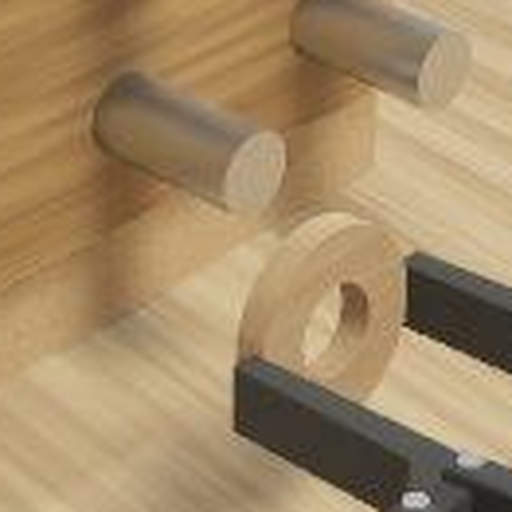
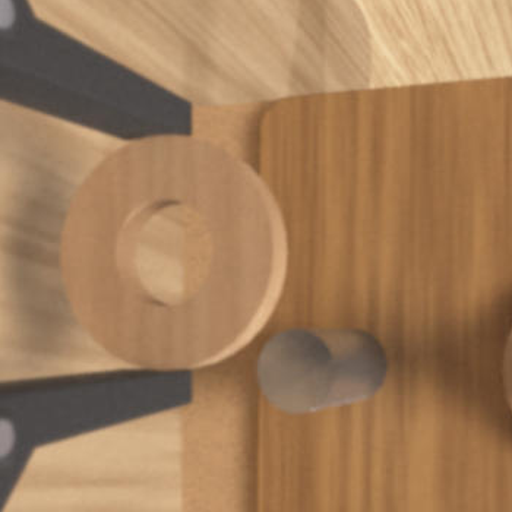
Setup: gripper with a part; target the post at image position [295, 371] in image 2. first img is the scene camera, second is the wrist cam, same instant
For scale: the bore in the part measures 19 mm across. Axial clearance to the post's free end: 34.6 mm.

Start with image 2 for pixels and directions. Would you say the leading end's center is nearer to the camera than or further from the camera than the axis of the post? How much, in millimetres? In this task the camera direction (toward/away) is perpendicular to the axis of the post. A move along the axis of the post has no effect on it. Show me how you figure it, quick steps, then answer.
Image 2: leading end at (181, 255), post at (295, 371)
Image 1: leading end at (309, 319), post at (255, 174)
Let g be the gap along the axis, d the offset away from image 2's camera, and s the offset downward in image 2
s ≈ -22.6 mm
In image 2 it looks 18.8 mm out along the axis: 0.4 g + 0.91 d + 0.13 s = 18.8
In image 1 it looks 20.7 mm out along the axis: 0.82 g + 0.34 d + 0.46 s = 20.7
Solving: g = 34.3 mm, d = 8.8 mm
Answer: 8.8 mm further
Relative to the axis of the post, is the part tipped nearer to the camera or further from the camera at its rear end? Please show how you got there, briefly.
If it were straight, the part would be seen about 31° from end-on
It's seen about 27° from end-on
Its rear end leans 31 - 27 = 4° nearer to the camera, so its leading end points further from the camera
Answer: nearer
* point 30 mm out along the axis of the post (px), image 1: (369, 228)
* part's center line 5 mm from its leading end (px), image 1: (329, 327)
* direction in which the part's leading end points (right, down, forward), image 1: [-0.78, -0.27, 0.56]
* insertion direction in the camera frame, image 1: [-0.78, -0.34, 0.53]
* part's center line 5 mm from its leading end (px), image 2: (168, 253)
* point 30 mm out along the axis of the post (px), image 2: (230, 378)
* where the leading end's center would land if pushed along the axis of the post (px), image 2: (262, 267)
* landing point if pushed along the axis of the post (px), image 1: (176, 253)
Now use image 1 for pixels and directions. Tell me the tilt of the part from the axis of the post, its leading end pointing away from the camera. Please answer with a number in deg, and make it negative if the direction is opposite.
2
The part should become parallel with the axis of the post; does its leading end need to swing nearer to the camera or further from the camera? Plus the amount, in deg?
2 degrees nearer
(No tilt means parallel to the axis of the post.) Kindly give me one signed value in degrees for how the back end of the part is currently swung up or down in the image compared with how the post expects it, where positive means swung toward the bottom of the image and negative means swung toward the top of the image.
-3°
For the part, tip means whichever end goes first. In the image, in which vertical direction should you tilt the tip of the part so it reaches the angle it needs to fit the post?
Up
